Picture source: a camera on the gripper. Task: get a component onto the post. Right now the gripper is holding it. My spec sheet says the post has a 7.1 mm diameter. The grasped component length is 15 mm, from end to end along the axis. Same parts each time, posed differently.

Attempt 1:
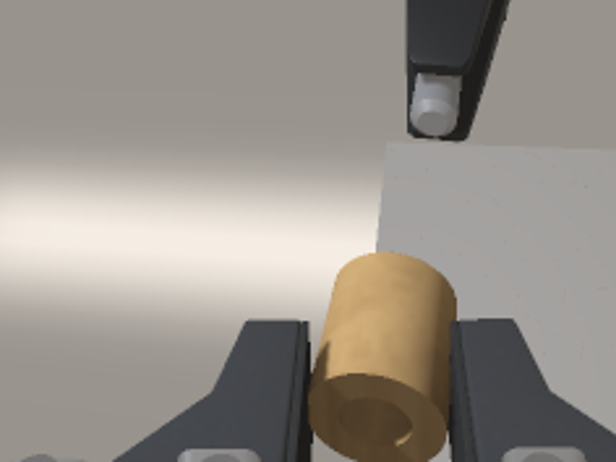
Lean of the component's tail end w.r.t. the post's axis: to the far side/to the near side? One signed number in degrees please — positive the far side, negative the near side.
+1
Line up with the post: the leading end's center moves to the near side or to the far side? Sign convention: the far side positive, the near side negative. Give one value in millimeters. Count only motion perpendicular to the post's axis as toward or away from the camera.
-1
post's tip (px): [432, 123]
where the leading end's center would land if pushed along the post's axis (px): [422, 126]

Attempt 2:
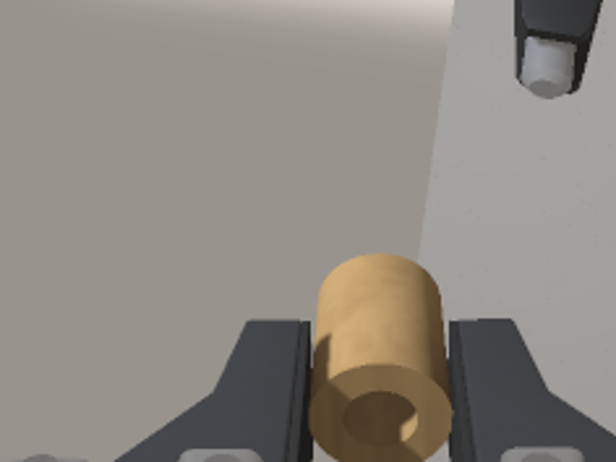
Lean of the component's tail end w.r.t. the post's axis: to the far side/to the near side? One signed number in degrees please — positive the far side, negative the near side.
-26
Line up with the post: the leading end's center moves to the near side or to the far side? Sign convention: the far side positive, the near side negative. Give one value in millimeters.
-1
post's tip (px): [545, 89]
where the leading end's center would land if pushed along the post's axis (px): [434, 70]

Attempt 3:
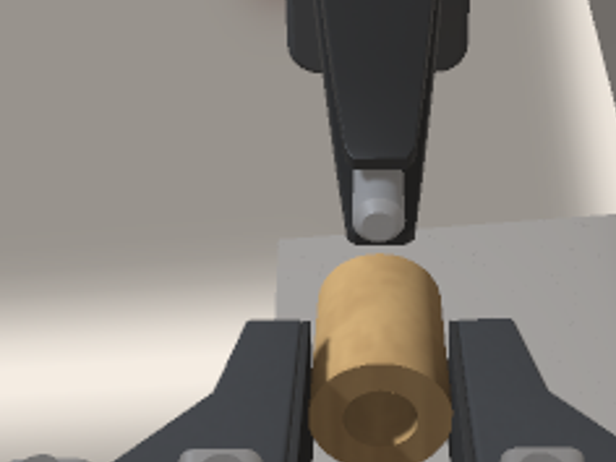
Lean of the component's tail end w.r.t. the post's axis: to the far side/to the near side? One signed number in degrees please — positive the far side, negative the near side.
0
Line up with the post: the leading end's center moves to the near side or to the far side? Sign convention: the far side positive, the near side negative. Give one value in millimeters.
0
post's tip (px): [378, 226]
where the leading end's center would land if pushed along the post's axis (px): [378, 226]

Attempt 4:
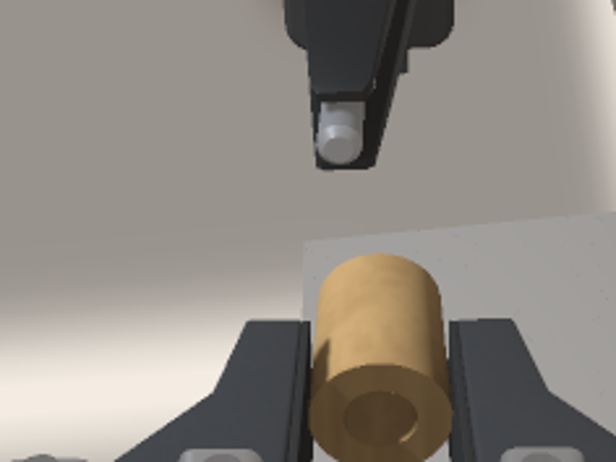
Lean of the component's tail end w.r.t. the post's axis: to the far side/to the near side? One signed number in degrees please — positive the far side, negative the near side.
+1
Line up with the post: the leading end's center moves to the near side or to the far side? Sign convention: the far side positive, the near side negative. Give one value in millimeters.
+1
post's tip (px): [338, 149]
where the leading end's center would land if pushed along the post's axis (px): [380, 148]

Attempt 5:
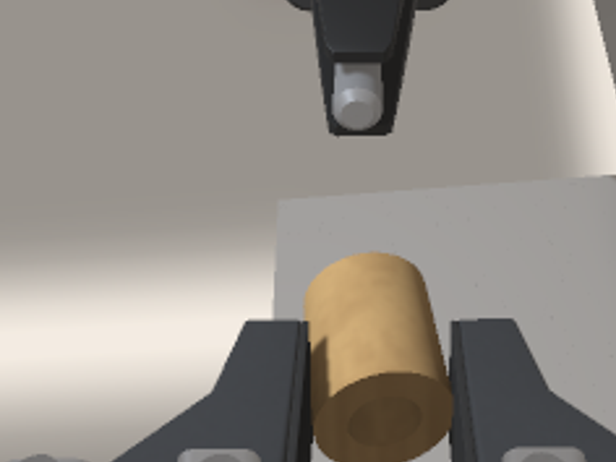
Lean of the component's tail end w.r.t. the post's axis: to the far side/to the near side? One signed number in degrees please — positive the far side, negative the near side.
+3
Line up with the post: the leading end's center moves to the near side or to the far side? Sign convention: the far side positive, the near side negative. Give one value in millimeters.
-9
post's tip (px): [357, 114]
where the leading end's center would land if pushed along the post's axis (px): [366, 164]

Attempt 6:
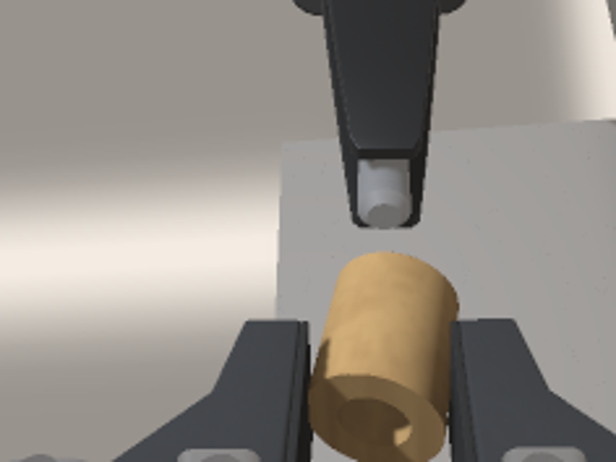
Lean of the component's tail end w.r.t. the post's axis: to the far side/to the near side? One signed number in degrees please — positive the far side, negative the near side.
0
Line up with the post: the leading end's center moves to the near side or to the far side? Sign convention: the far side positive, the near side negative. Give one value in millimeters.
0
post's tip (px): [384, 217]
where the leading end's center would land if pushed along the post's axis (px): [394, 214]

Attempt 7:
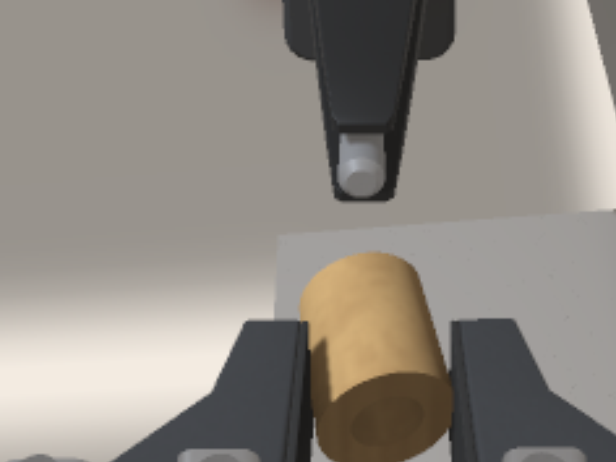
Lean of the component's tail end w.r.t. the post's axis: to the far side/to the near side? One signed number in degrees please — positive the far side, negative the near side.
+6
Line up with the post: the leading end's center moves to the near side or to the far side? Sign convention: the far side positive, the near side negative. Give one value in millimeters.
+5
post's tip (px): [361, 183]
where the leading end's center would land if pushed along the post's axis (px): [363, 156]

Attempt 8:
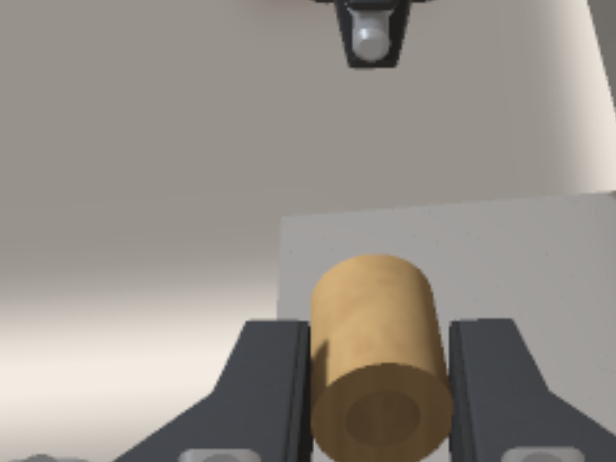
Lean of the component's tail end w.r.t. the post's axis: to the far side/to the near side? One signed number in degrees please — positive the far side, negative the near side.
0
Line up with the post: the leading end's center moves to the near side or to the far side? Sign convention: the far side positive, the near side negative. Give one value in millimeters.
0
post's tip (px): [370, 48]
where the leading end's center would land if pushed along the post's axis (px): [372, 47]
